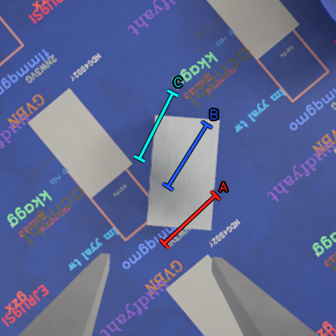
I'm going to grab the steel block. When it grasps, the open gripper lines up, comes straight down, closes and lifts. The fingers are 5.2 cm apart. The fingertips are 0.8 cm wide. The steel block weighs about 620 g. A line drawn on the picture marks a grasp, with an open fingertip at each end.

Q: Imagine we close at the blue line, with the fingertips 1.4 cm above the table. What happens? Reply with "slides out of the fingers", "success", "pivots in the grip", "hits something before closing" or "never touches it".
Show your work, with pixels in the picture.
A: Open fingertips: (167, 186) and (206, 124)
Way in: a finger hits the steel block at (206, 121).
Answer: hits something before closing
